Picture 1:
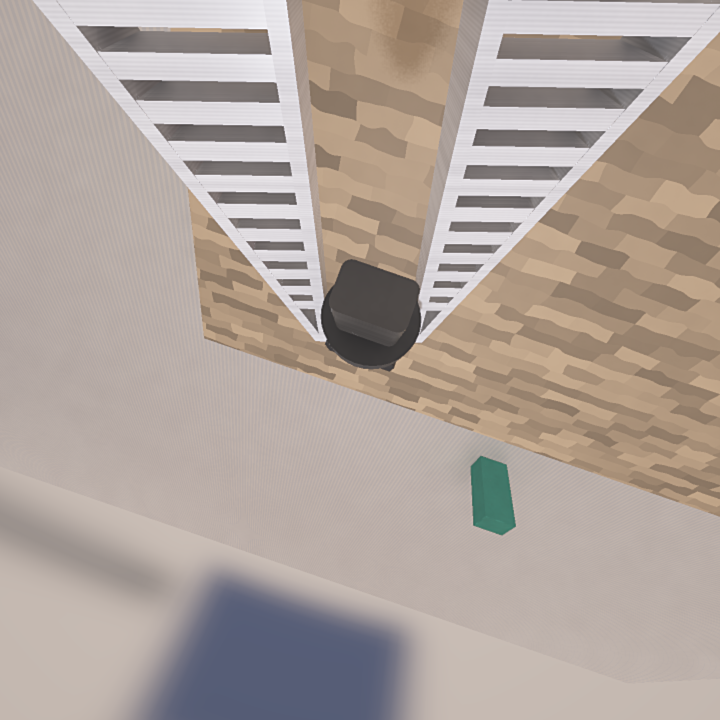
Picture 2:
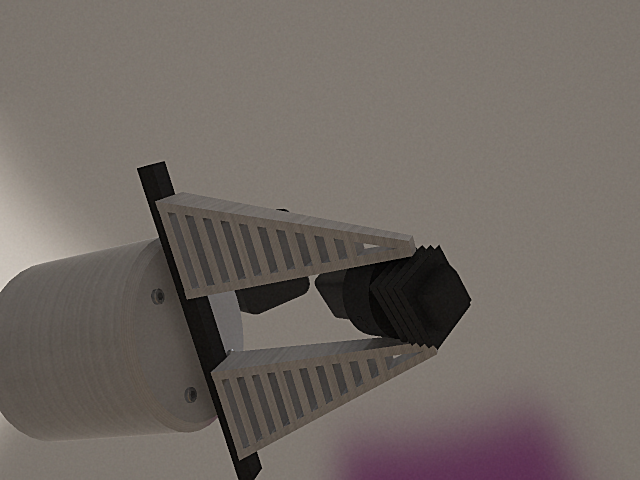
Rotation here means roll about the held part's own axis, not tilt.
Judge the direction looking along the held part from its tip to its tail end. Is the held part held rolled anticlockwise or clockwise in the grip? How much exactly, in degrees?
19° anticlockwise
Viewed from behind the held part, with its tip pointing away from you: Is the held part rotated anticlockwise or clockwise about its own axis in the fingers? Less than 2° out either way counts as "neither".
clockwise
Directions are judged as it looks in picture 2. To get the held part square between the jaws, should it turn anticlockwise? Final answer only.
no
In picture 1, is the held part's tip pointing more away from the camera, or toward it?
away
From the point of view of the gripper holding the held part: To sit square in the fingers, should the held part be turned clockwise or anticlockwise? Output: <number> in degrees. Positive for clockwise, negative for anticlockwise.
-19
